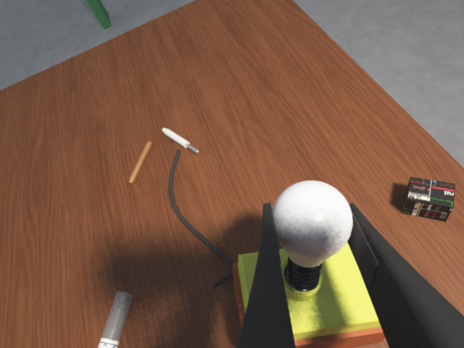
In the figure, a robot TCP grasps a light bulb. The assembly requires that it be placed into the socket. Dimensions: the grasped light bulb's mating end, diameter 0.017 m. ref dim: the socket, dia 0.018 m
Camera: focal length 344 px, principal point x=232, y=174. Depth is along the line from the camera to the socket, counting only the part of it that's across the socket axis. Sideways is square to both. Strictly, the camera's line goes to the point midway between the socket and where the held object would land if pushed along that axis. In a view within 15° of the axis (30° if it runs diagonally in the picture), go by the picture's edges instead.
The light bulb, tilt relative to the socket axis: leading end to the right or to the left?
Right
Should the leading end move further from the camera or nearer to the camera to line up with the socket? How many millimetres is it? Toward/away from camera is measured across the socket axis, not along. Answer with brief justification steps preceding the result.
Leading end at x=302, y=279, socket at x=300, y=274
Gap along the axis ≈ 4.4 mm
Pushed straight in, it lands at x=300, y=282
Its miss has a component of 7.1 px nearer to the camera
Scale that way ≈ 1.79 px/mm
Offset = 7.1 / 1.79 = 4.0 mm
Answer: 4.0 mm further
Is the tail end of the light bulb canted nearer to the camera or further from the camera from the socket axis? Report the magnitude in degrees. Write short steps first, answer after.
Leading end at x=302, y=279
50 mm back along its center line: x=313, y=198
If it were straight, that would be at x=322, y=235
The difference has a component of 35.0 px further from the camera
At about 2.02 px/mm, that's 35.0 / 2.02 = 17.3 mm
Its tail end leans asin(17.3 / 50) = 20° that way, so its leading end points nearer to the camera
Answer: 20° further
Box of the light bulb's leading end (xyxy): [287, 268, 317, 291]
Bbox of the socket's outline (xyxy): [283, 258, 317, 291]
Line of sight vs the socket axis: 23°
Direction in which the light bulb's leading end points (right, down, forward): [0.00, 0.86, 0.50]
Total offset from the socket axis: 4.3 mm
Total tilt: 23°
